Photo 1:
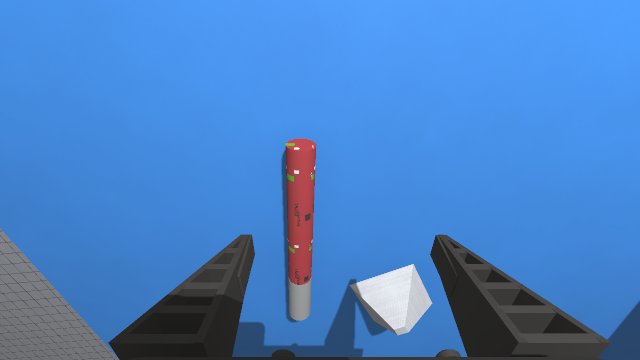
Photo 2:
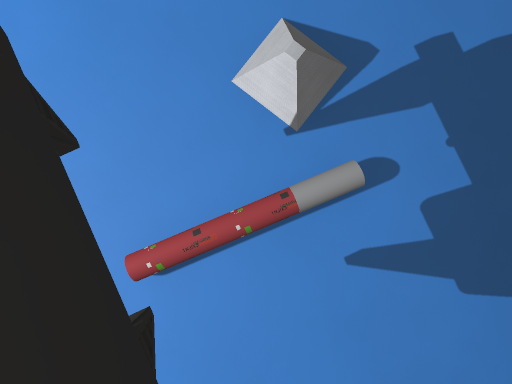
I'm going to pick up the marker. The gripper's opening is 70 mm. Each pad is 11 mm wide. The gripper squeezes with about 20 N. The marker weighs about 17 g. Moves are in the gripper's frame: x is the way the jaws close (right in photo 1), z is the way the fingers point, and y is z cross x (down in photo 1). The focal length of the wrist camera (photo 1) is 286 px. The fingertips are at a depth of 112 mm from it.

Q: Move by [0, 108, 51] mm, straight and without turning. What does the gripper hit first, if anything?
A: The pyramid

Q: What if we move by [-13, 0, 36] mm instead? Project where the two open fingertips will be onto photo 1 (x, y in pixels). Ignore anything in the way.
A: [242, 192] and [382, 193]

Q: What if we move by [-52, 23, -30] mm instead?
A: [92, 356] and [296, 356]

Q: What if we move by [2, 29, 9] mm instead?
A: [269, 276] and [417, 276]

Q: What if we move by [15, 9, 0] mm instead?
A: [292, 261] and [463, 262]
